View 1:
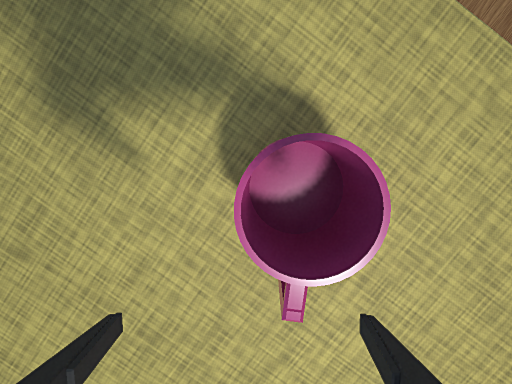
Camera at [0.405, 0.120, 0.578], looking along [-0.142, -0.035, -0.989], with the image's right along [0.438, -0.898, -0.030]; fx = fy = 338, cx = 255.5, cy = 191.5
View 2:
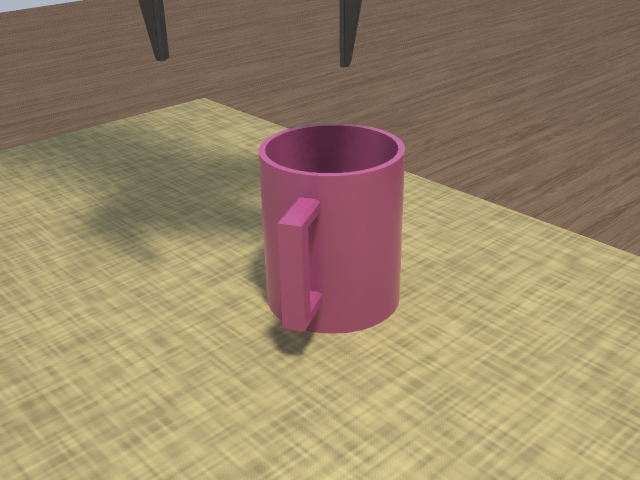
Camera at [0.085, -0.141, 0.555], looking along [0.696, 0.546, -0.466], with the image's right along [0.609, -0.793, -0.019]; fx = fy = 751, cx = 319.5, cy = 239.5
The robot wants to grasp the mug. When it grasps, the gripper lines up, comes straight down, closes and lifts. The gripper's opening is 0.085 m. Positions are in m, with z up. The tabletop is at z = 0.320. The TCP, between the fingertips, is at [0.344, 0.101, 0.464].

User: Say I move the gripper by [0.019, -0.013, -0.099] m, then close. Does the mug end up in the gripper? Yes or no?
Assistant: No

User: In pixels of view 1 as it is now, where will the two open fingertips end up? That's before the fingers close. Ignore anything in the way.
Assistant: [216, 225] and [348, 225]

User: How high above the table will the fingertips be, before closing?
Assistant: 0.045 m
